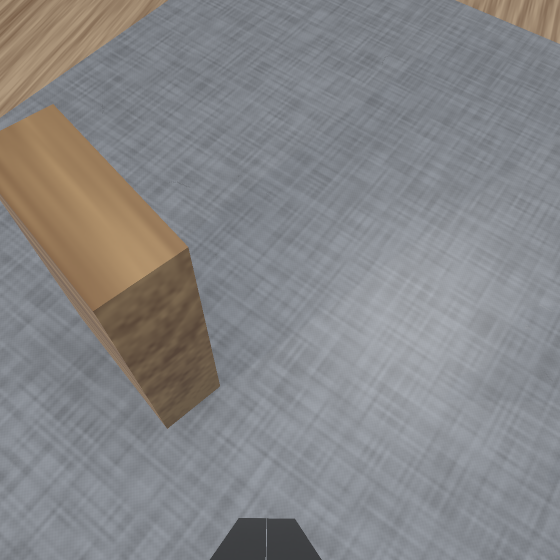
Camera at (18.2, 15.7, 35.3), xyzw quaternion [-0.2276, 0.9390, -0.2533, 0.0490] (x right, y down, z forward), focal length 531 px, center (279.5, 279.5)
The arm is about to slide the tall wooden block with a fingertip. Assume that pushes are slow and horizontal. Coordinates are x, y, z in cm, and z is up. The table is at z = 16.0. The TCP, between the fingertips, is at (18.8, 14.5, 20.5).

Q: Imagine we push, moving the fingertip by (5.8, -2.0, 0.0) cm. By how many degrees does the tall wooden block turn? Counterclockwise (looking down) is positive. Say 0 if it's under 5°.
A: -10

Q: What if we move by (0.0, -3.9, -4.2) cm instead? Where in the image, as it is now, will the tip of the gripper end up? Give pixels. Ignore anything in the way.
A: (316, 430)

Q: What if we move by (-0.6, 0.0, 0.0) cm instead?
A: (286, 536)
